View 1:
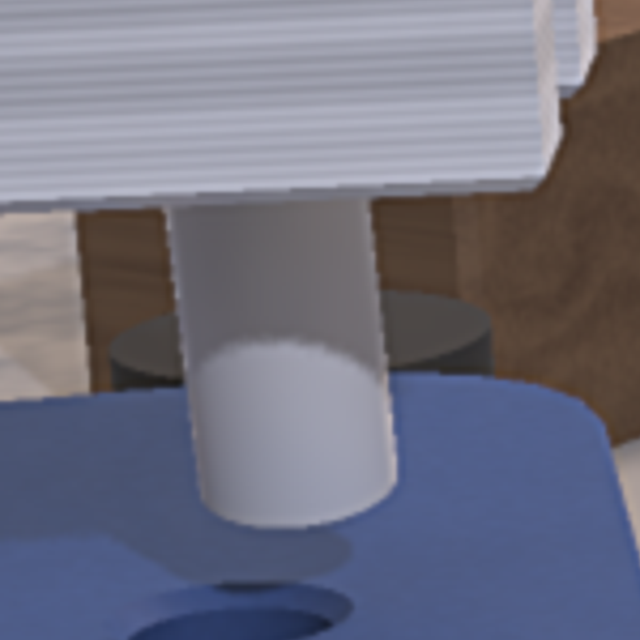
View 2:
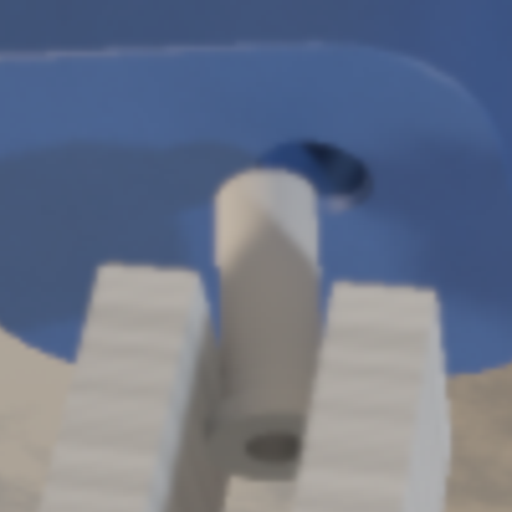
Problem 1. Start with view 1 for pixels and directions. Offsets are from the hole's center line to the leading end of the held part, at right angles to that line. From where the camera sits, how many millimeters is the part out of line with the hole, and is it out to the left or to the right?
3.1 mm, to the right
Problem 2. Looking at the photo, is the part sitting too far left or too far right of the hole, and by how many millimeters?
Too far right, 3.1 mm
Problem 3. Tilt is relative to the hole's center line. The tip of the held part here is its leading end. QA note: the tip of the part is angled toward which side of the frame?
Right
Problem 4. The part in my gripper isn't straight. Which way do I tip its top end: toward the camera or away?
Away from the camera.
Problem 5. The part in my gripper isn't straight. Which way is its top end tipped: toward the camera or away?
Toward the camera.
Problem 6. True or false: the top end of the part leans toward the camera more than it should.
True
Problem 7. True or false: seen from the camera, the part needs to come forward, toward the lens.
True
